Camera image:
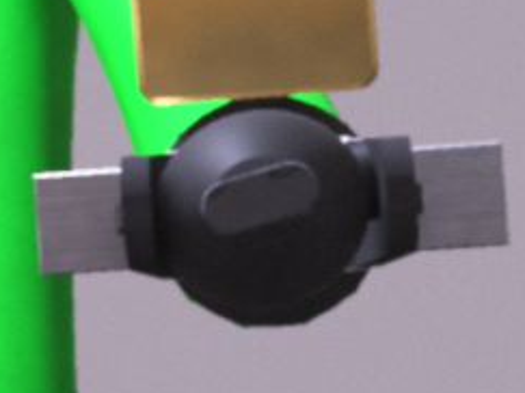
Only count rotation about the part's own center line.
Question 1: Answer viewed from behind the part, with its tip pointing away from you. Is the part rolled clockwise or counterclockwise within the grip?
clockwise

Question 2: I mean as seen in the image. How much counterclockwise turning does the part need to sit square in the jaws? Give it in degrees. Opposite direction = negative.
-13
